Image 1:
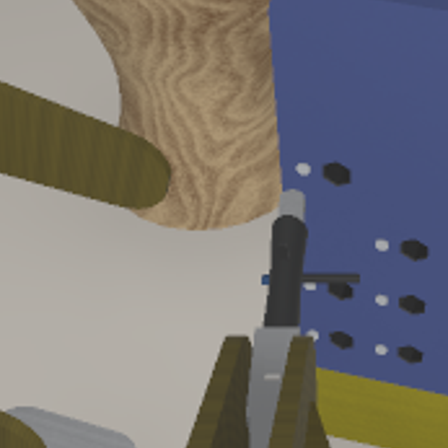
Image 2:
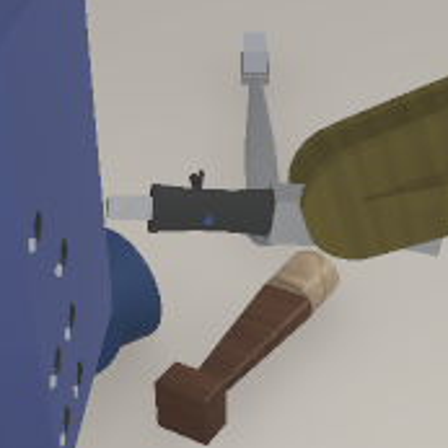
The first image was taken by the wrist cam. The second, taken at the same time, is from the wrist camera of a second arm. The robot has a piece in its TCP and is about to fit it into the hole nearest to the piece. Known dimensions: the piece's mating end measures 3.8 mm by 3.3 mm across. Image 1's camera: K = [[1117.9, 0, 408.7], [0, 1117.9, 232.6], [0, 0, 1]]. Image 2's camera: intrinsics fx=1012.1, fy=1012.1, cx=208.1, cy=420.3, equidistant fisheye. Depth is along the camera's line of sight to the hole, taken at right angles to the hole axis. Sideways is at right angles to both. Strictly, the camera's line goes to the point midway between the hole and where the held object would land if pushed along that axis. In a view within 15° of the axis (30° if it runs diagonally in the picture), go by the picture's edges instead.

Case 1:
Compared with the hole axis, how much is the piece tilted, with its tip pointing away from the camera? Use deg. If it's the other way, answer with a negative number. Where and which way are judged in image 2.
-16

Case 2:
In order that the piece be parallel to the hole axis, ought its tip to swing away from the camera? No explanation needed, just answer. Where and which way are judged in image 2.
Yes

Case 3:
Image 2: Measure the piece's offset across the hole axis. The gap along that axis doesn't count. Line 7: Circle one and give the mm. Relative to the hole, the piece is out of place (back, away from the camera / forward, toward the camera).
Forward, toward the camera, 4.8 mm

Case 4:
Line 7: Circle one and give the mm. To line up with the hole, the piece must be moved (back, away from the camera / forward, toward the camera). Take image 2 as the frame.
Back, away from the camera, 4.8 mm

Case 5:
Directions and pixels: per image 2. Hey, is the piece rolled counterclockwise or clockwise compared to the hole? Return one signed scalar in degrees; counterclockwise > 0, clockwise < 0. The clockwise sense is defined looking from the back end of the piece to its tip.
0

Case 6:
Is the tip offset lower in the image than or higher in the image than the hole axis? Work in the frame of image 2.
Higher

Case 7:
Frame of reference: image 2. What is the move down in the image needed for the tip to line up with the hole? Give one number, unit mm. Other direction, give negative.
+2.7
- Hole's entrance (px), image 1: [336, 174]
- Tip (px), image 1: [293, 195]
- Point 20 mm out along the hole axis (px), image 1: [292, 274]
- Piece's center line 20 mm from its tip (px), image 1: [281, 325]
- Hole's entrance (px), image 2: [38, 226]
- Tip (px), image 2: [107, 207]
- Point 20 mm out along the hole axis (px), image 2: [179, 228]
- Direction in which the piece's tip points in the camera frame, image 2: [-0.98, 0.00, -0.20]
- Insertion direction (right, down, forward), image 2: [-1.00, -0.04, 0.08]
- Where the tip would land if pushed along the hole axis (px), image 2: [29, 206]
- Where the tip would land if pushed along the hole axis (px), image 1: [317, 144]

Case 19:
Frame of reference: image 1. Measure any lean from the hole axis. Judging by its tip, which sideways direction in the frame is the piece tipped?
Left

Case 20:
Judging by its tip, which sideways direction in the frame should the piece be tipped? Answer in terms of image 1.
Right
